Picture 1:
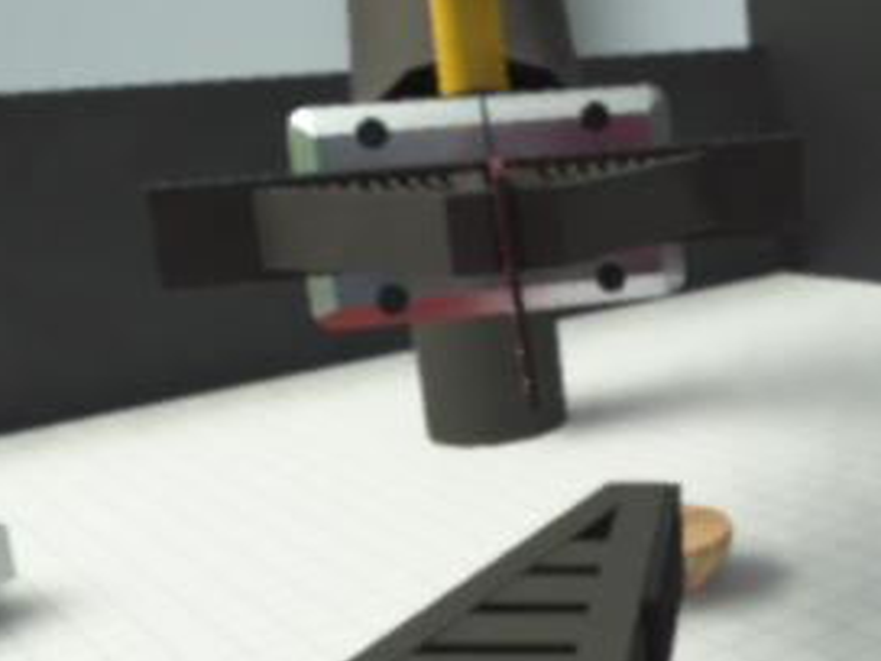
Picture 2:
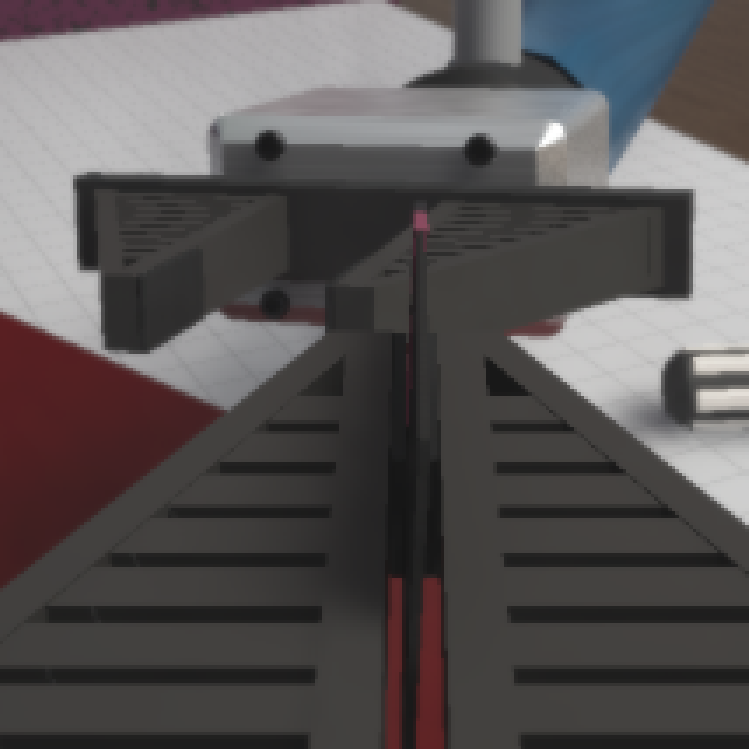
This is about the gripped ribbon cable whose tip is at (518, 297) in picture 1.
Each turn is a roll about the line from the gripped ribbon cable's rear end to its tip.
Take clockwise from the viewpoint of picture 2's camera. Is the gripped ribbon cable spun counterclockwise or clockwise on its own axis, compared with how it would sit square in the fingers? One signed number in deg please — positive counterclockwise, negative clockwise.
-3
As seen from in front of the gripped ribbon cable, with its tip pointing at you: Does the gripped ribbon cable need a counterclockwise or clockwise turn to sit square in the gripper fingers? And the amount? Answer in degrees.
Clockwise, 3°
